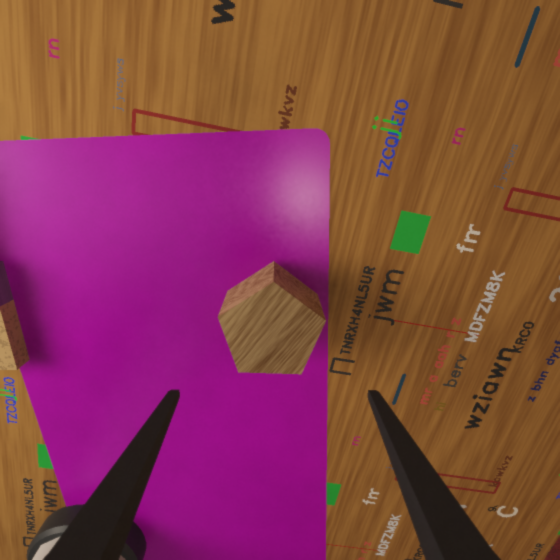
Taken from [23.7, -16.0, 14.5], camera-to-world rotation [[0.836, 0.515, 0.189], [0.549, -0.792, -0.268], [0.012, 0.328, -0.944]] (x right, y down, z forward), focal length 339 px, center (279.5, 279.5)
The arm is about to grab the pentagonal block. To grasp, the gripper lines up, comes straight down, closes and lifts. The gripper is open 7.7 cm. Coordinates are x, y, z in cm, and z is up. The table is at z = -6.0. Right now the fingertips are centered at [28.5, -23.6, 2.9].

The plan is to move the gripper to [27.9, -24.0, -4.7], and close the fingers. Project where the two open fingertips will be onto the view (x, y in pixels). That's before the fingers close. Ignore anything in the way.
[200, 314] and [324, 314]

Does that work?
Yes

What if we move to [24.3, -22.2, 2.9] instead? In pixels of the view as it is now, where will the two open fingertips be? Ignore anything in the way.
[96, 316] and [302, 318]

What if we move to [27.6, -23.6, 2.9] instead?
[159, 382] and [350, 382]

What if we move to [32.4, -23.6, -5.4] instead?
[266, 339] and [382, 339]

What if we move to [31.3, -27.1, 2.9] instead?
[198, 475] and [368, 475]

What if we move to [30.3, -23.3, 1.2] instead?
[226, 383] and [392, 383]

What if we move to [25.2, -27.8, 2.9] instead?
[63, 428] and [246, 428]

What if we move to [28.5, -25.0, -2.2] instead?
[191, 352] and [328, 353]

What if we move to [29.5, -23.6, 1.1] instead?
[208, 377] and [374, 377]
